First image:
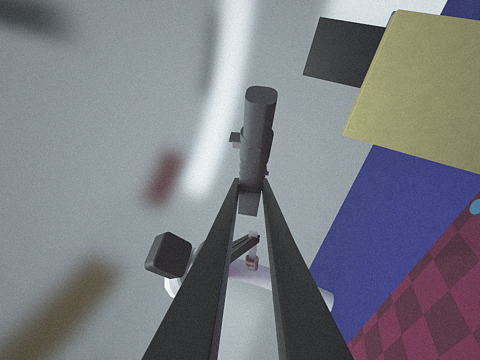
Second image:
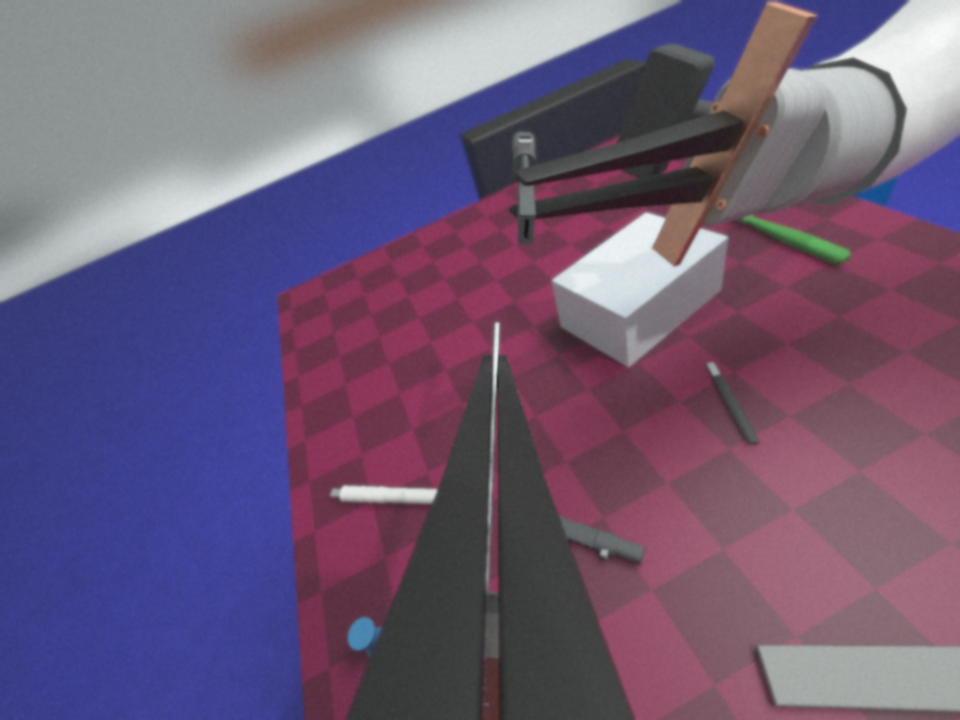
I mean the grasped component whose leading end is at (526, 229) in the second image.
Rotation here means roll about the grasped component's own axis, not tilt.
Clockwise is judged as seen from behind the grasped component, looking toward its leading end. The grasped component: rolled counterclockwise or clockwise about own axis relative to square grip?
clockwise
